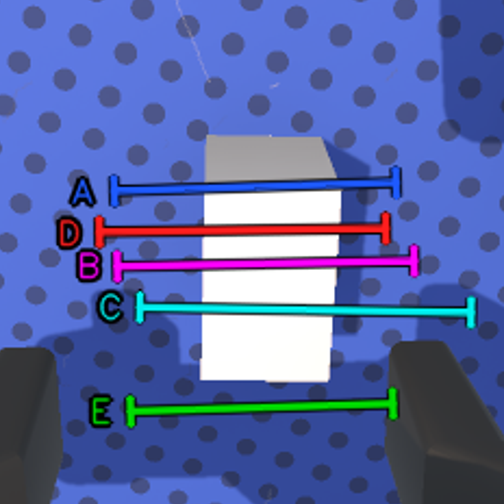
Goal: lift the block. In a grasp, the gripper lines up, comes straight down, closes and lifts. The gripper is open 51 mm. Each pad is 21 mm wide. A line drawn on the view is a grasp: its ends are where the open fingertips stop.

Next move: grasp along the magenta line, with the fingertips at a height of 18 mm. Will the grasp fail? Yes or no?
No
